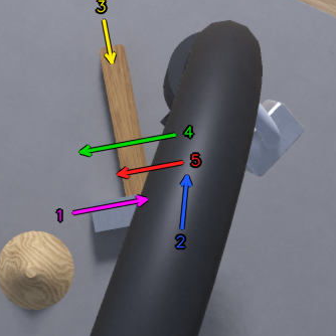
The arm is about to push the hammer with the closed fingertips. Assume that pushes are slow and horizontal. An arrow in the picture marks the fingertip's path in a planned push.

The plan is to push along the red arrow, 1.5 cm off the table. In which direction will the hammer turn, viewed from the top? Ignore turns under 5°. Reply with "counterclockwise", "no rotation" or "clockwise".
counterclockwise
